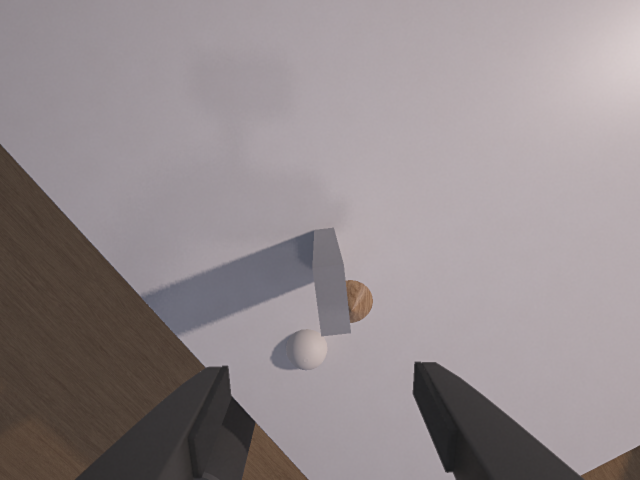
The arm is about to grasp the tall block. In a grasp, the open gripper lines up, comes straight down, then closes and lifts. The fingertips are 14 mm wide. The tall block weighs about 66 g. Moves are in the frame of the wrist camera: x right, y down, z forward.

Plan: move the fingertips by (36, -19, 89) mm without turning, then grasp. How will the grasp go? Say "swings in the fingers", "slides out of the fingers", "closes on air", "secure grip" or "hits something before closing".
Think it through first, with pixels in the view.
Open fingertips: (326, 289) and (427, 287)
Their height above the table: 75 mm
Way in: a finger hits the tall block at (326, 299).
Answer: hits something before closing
